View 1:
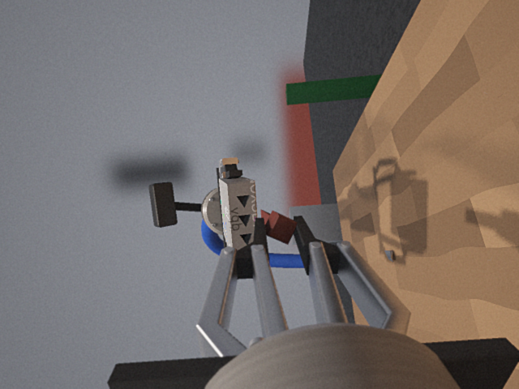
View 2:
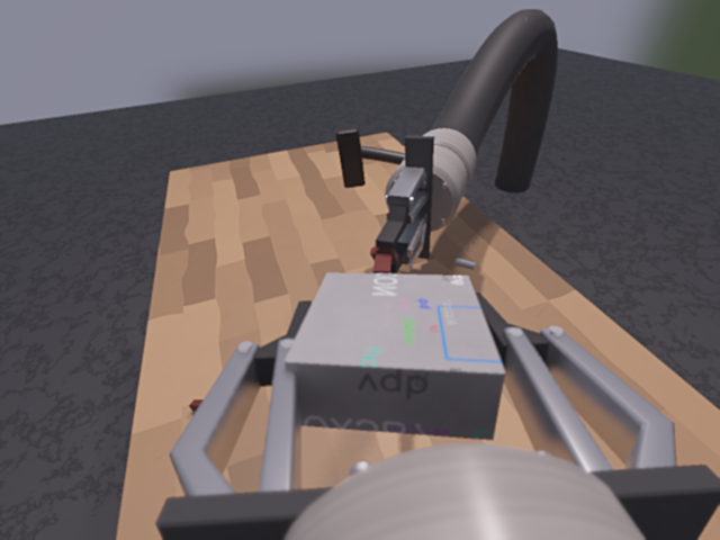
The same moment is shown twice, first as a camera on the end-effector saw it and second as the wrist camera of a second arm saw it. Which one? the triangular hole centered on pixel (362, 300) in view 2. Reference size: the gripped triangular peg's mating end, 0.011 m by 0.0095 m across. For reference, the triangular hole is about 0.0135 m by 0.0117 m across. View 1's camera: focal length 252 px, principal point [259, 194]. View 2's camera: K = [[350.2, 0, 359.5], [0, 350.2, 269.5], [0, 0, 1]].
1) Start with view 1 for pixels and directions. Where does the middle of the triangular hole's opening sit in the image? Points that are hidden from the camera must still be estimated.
[243, 199]
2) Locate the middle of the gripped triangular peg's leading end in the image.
[265, 215]
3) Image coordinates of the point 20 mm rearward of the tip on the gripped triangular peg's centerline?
[272, 221]
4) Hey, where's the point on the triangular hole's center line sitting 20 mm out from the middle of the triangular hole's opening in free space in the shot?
[248, 202]
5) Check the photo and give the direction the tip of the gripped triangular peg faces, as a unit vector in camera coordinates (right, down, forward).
[-0.24, -0.12, 0.96]
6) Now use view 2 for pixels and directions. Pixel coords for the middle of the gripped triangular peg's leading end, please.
[381, 275]
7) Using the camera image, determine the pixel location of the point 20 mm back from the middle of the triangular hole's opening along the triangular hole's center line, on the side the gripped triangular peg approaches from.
[366, 282]
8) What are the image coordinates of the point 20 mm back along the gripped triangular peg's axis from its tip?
[383, 263]
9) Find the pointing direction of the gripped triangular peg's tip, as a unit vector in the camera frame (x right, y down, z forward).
[-0.12, 0.41, -0.90]
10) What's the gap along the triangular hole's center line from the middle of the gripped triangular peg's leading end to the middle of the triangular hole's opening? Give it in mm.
45.3 mm
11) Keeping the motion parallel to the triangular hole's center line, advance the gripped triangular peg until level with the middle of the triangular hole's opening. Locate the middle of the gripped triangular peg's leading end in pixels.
[375, 313]
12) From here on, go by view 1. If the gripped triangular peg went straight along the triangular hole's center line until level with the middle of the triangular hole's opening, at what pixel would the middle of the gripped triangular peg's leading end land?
[252, 205]
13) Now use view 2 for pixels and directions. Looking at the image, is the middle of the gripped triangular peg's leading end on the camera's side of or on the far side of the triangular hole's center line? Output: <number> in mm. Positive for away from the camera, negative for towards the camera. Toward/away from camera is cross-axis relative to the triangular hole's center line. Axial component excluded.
6.2
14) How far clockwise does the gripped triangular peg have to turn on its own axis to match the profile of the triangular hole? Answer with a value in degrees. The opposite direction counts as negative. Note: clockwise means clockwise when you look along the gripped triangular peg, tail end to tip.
-30
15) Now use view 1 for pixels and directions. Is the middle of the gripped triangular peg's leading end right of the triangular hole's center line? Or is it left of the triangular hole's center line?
right
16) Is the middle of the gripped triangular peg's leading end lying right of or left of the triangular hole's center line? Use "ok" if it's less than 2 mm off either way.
right
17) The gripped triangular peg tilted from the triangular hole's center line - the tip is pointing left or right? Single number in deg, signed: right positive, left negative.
0
